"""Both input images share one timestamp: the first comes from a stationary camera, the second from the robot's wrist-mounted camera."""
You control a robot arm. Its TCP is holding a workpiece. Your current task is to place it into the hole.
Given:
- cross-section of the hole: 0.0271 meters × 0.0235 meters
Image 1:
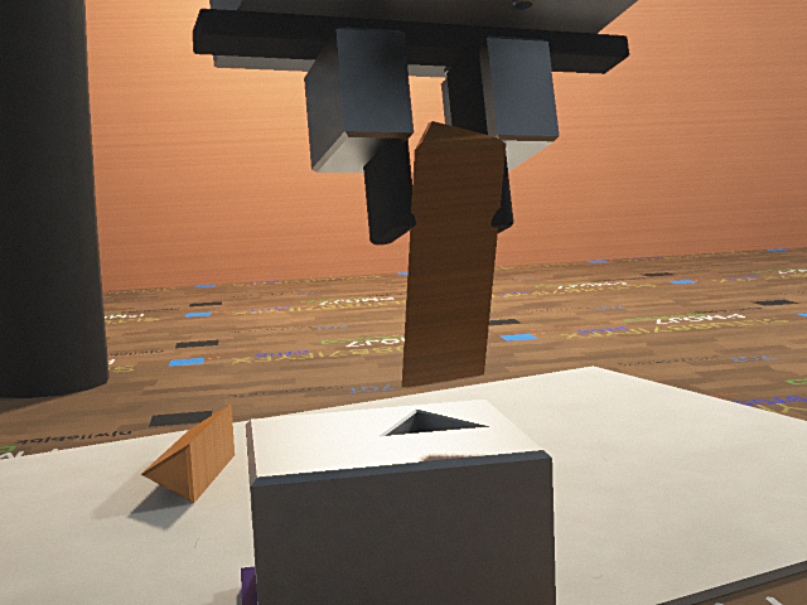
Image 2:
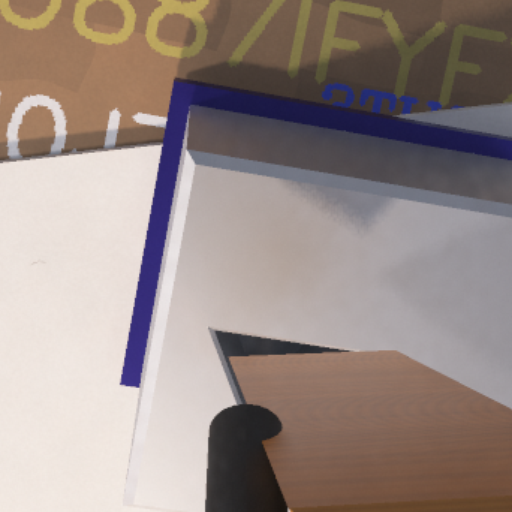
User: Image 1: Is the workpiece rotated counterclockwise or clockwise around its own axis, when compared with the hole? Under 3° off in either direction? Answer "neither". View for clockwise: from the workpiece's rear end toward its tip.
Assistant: counterclockwise

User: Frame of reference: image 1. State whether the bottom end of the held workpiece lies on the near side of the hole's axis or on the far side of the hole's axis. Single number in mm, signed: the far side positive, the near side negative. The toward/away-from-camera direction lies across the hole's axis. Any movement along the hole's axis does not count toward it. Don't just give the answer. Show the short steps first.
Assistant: Image 1: tip at [433, 372], hole at [427, 423]
Image 2: tip at [313, 403], hole at [293, 394]
Let g be the gap along the axis, d the offset away from image 1's camera, and s the offset to the right in image 1
s ≈ 1.9 mm
In image 1 it looks 12.6 mm out along the axis: 0.97 g + 0.25 d = 12.6
In image 2 it looks 1.5 mm out along the axis: 0.49 g + 0.72 d - 0.49 s = 1.5
Solving: g = 14.7 mm, d = -6.6 mm
Answer: -6.6

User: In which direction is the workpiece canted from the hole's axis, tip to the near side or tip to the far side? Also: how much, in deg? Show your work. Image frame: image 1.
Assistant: If it were straight, the workpiece would be seen about 78° from end-on
It's seen about 60° from end-on
Its rear end leans 78 - 60 = 18° to the near side, so its tip points to the far side
Answer: far side, 18°

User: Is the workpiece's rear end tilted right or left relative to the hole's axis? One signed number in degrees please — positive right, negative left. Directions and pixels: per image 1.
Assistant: 6

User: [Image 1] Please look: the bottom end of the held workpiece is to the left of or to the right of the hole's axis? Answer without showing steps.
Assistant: right

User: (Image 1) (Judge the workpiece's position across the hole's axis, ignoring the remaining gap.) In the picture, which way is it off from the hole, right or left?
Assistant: right
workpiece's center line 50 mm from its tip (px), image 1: [446, 182]
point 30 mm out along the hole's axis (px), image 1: [423, 309]
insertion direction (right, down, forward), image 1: [0.05, 0.99, 0.14]
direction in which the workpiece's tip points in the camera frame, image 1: [-0.05, 0.90, 0.43]
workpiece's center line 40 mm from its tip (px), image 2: [393, 503]
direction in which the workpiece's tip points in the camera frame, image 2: [-0.07, 0.21, 0.97]
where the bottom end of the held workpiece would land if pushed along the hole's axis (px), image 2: [298, 350]
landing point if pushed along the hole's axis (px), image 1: [435, 430]

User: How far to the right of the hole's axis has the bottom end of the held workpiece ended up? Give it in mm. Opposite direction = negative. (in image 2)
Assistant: 2.3

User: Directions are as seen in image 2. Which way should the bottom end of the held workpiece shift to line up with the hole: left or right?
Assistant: left

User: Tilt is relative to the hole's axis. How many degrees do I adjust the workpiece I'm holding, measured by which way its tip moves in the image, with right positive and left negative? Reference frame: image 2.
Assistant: 6°

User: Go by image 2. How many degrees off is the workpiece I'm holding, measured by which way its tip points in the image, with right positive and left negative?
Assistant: -6°
